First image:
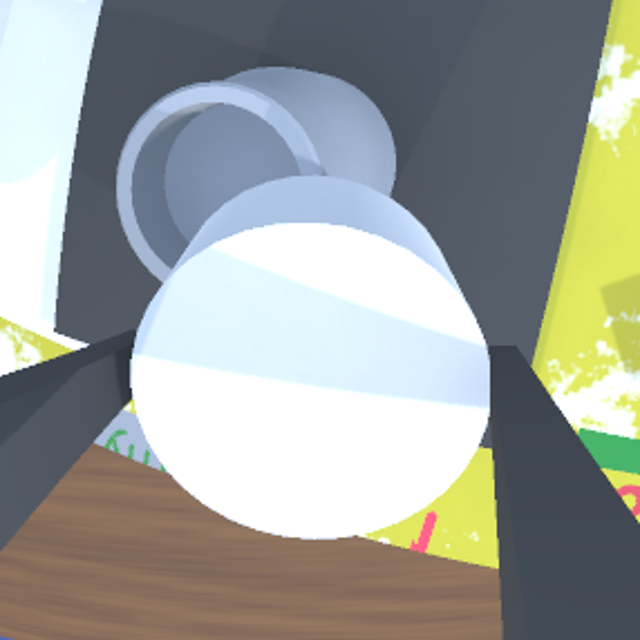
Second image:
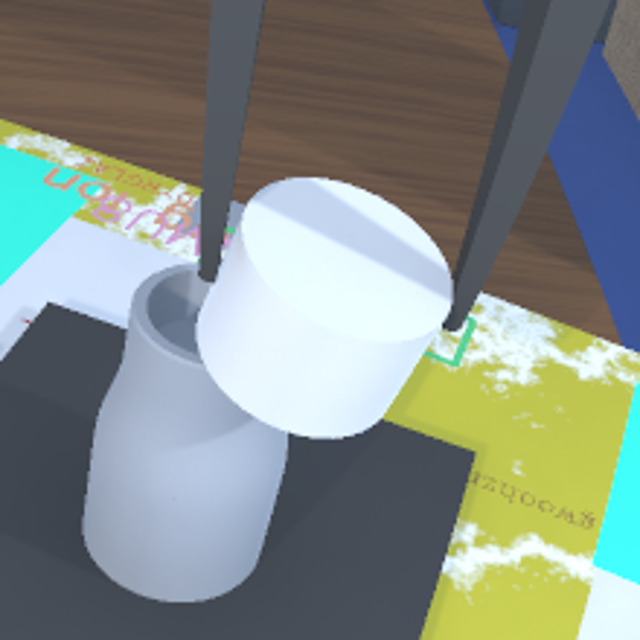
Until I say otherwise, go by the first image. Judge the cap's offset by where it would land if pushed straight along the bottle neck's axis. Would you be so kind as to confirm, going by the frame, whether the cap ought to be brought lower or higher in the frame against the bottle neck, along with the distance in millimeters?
Higher, 17.8 mm
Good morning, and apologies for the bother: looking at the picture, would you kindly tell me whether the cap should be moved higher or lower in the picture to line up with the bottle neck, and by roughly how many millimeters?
Higher, by 17.8 mm
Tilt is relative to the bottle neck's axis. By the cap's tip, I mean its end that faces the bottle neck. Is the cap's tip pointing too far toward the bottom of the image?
No
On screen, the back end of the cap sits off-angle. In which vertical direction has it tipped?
Down
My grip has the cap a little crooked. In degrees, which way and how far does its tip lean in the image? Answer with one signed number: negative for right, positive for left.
10°
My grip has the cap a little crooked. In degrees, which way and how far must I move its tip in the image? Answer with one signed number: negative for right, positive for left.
-10°
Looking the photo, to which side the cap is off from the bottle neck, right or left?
Right
